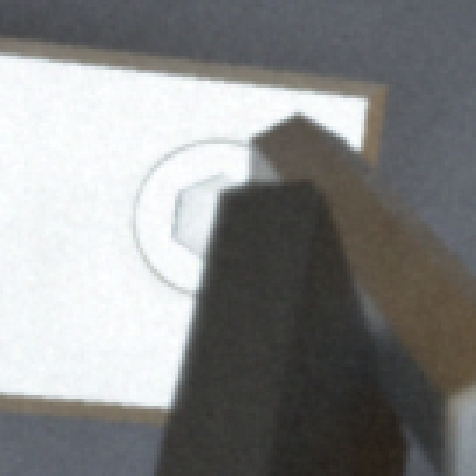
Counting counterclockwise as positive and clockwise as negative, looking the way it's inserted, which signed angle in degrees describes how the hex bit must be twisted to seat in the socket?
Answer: -6°
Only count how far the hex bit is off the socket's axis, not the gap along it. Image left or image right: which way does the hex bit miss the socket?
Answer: Image right
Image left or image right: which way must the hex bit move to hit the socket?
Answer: Image left
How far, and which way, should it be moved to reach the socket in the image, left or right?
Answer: 6.3 mm left
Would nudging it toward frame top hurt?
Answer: Yes
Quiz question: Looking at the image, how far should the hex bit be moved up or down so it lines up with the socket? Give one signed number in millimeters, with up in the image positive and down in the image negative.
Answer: -3.4 mm
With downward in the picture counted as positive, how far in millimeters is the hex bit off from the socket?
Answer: -3.4 mm
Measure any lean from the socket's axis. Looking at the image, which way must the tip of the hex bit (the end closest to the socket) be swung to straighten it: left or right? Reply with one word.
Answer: right
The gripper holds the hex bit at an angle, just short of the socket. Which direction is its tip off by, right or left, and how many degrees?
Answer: Left, 9 degrees
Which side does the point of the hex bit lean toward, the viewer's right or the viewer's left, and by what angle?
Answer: The viewer's left, 9°
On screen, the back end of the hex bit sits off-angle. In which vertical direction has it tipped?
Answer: Down
